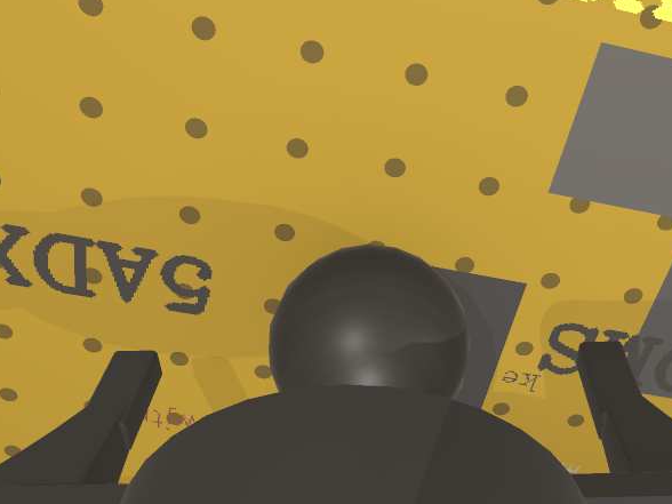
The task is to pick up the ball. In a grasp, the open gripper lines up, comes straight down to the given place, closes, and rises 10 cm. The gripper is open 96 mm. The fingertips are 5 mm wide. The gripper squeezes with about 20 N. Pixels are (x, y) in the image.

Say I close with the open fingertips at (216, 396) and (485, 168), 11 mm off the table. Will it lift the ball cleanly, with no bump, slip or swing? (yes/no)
yes
